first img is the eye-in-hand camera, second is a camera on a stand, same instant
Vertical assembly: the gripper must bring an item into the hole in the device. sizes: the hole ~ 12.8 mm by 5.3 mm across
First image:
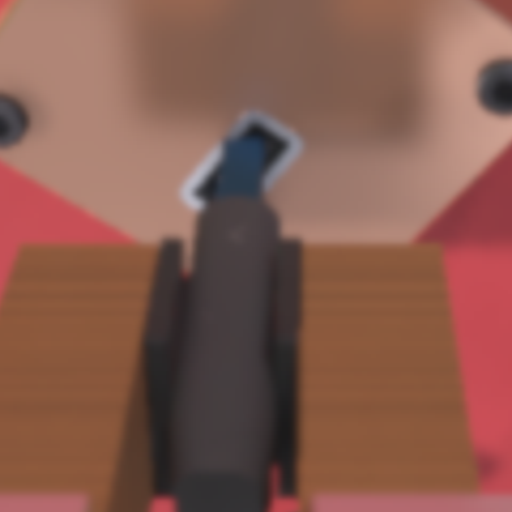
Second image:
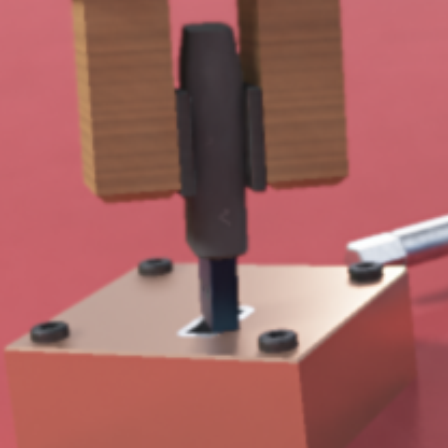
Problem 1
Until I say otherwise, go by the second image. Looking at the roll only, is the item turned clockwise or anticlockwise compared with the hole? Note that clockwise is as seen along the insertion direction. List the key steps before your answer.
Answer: Across its tip, its midline runs from (206, 323) to (234, 320)
Matched to the hole, that would run from (207, 320) to (232, 323)
So it's rolled about 36° anticlockwise
So: Anticlockwise
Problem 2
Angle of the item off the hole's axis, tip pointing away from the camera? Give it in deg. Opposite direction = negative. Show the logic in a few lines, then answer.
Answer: Tip at (220, 321)
30 mm back along its center line: (212, 136)
If it were straight, that would be at (199, 137)
The difference has a component of 0.2 px further from the camera
At about 1.25 px/mm, that's 0.2 / 1.25 = 0.2 mm
Its back end leans asin(0.2 / 30) = 0° that way
So: 0
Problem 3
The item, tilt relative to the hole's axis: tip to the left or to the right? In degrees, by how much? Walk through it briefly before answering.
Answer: Tip at (220, 321)
30 mm back along its center line: (212, 136)
If it were straight, that would be at (199, 137)
The difference has a component of 12.9 px to the right
At about 6.44 px/mm, that's 12.9 / 6.44 = 2.0 mm
Its back end leans asin(2.0 / 30) = 4° that way, so its tip points to the left
So: Left, 4 degrees
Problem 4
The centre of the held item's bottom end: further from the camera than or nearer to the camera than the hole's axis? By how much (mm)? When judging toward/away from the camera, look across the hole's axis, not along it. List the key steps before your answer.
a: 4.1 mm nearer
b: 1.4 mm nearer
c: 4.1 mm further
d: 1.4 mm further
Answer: The second image: tip at (220, 321), hole at (216, 321)
The first image: tip at (244, 182), hole at (240, 169)
Let g be the gap along the axis, d the offset away from the second image's camera, and s the offset to the right in the second image
s ≈ 0.6 mm
In the second image it looks -0.1 mm out along the axis: 0.96 g + 0.29 d = -0.1
In the first image it looks 1.3 mm out along the axis: 0.57 g - 0.82 d - 0.04 s = 1.3
Solving: g = 0.3 mm, d = -1.4 mm
So: b
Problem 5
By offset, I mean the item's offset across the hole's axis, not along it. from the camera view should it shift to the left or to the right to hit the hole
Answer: to the left
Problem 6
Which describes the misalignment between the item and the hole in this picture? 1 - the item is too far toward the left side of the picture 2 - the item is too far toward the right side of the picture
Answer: 2
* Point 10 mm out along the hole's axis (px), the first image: (229, 223)
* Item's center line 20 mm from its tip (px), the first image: (235, 300)
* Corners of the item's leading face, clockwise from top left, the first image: (222, 136), (264, 136), (266, 225), (226, 225)
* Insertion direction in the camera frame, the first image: [0.07, -0.54, 0.84]
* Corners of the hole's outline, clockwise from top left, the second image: (183, 333), (218, 309), (247, 309), (213, 334)
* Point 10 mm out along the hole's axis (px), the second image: (209, 261)
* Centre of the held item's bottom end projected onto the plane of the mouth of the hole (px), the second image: (220, 323)
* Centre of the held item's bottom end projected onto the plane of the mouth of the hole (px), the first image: (245, 180)
